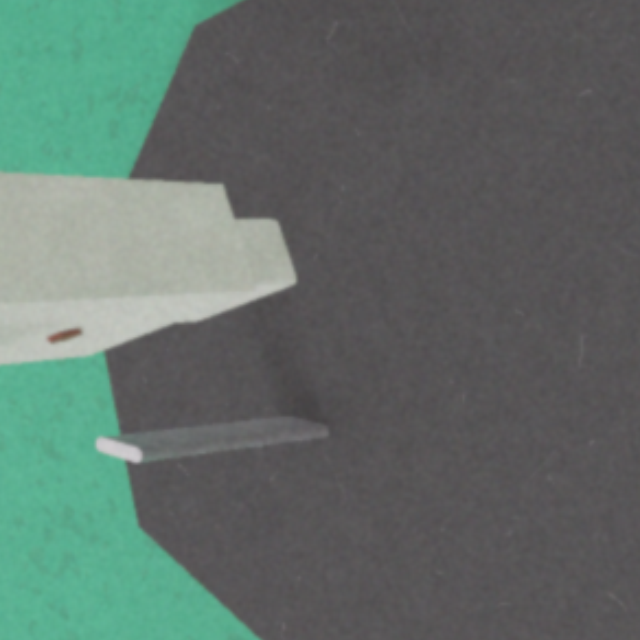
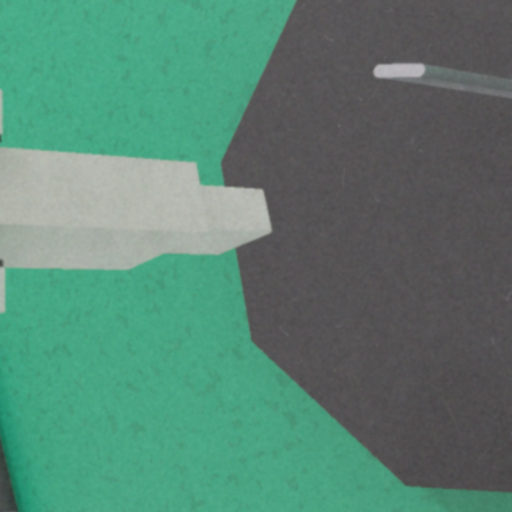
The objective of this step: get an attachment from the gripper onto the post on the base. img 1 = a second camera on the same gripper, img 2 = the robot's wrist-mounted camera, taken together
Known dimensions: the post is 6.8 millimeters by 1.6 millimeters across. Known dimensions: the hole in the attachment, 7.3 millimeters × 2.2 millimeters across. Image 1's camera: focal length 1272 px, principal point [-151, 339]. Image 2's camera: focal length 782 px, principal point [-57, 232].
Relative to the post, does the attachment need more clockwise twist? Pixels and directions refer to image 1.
Yes.

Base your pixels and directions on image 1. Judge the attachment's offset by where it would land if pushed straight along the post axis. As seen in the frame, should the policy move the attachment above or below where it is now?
Below

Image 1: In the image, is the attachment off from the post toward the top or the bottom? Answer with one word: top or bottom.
top

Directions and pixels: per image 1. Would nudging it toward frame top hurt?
Yes

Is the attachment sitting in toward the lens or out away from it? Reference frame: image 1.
in

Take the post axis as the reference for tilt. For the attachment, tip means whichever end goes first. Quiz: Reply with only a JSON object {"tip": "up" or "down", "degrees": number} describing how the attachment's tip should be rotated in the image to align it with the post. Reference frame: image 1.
{"tip": "down", "degrees": 2}

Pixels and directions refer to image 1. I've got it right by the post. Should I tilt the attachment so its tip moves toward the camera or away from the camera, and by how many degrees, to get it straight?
Tip toward the camera, 6°

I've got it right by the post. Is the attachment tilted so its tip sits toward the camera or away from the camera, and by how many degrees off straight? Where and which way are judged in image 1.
Tip away from the camera, 6°

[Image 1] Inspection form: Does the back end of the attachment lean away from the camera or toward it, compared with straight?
The back end leans 6° toward the camera.
